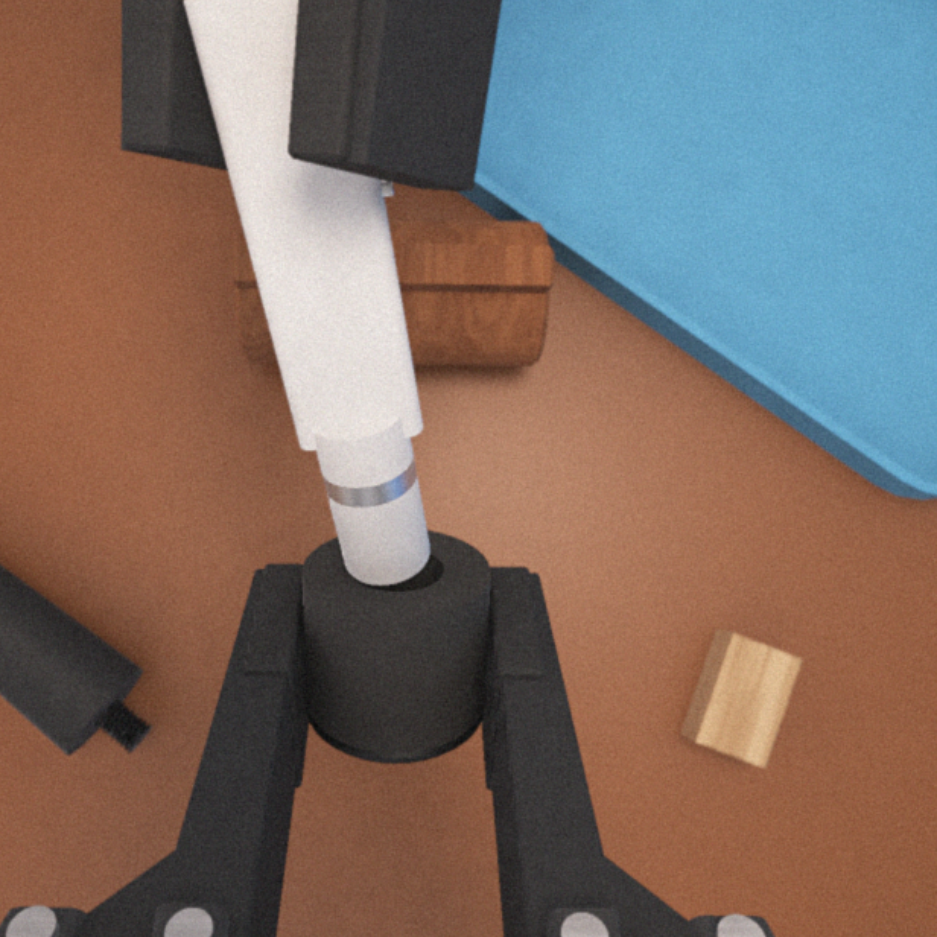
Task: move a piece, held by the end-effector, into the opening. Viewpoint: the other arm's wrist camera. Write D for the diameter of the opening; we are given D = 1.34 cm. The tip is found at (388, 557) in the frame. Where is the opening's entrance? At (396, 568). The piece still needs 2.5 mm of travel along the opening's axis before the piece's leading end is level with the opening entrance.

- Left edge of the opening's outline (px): (349, 567)
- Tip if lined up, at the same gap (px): (396, 552)
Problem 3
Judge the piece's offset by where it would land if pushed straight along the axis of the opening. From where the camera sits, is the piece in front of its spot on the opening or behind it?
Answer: in front
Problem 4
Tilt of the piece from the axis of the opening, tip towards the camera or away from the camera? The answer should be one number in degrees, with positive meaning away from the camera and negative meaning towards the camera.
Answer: 12
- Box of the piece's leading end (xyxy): [347, 531, 428, 585]
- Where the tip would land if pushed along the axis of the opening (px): (388, 573)
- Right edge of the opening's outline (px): (444, 568)
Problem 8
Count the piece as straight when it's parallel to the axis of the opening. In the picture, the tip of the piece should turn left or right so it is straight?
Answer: left
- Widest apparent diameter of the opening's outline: 95 px
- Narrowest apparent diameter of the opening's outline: 45 px
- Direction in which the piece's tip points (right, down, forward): [0.15, 0.81, 0.56]
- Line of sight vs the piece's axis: 51 deg
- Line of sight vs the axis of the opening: 62 deg
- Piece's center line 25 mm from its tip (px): (354, 402)
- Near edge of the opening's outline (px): (396, 591)
